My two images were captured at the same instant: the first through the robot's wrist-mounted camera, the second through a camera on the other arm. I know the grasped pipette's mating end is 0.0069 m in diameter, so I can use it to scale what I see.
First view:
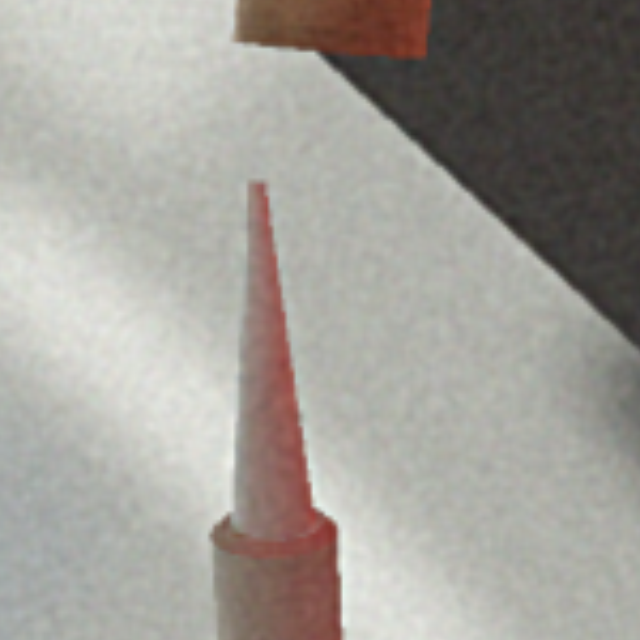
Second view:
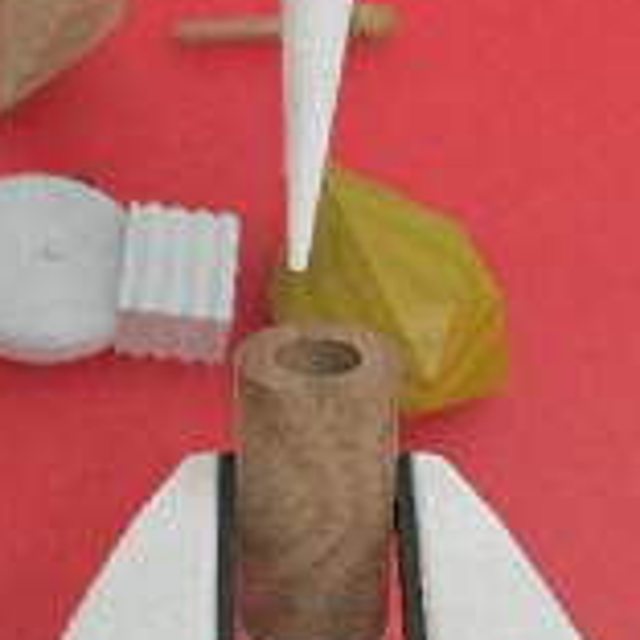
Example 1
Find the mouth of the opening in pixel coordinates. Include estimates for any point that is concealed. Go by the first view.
[329, 48]
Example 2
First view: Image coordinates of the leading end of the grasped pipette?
[256, 182]
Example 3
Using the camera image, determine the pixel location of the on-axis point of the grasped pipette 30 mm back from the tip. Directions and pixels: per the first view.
[274, 544]
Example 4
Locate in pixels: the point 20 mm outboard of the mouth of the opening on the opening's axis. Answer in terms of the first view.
[309, 303]
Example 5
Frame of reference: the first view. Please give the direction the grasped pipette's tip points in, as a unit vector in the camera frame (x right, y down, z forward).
[-0.04, -0.99, -0.14]
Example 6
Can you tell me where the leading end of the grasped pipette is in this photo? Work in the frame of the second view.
[297, 267]
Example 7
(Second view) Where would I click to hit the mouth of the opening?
[317, 356]
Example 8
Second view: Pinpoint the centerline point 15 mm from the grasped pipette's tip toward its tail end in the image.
[309, 92]
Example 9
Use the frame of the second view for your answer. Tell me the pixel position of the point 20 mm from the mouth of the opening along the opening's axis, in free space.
[322, 145]
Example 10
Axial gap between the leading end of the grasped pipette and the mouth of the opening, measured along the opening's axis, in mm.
10.5 mm
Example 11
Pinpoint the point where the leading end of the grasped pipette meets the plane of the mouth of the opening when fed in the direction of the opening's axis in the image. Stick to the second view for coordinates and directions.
[295, 379]
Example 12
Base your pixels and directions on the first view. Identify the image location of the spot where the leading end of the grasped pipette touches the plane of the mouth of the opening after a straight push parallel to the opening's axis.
[266, 44]
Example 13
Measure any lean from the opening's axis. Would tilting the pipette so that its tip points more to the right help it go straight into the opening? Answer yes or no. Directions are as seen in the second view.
yes
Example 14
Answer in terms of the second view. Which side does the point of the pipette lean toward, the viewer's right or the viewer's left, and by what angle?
The viewer's left, 3°
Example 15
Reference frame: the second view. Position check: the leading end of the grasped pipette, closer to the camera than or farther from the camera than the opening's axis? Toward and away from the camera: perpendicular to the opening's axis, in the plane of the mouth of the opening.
Closer
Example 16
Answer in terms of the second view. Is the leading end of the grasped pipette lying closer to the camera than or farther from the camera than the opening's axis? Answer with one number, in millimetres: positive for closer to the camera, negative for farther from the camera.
+4.5
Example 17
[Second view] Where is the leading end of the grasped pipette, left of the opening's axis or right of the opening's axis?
Left
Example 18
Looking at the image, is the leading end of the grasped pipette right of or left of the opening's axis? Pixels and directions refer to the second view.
Left
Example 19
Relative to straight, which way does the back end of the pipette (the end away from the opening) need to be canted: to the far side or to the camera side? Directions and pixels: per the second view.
Camera side
